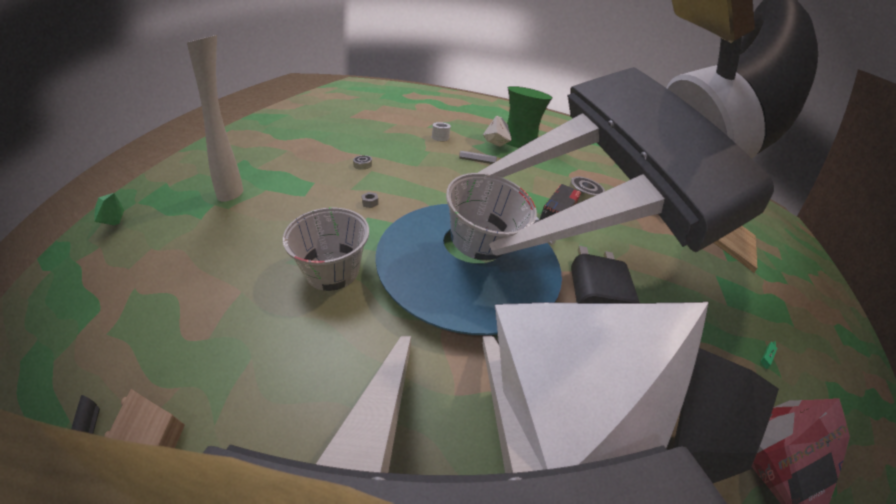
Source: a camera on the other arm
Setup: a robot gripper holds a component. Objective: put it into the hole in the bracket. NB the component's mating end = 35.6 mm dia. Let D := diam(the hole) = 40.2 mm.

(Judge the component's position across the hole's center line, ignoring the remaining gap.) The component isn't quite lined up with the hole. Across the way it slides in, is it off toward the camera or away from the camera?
toward
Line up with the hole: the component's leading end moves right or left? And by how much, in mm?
left, 3.2 mm
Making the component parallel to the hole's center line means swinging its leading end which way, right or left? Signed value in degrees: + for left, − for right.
-6
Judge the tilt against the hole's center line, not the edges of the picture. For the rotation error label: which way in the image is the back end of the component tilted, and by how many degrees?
Right, 6°
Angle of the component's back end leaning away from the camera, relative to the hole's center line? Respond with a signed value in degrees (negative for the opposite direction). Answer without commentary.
-6
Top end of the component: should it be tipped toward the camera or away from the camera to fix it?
away
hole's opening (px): (473,242)
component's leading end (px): (479,238)
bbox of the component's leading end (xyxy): [451, 218, 506, 260]
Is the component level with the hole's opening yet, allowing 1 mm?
no
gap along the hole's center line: 12.4 mm
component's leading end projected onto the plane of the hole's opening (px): (476,253)
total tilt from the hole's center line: 9°
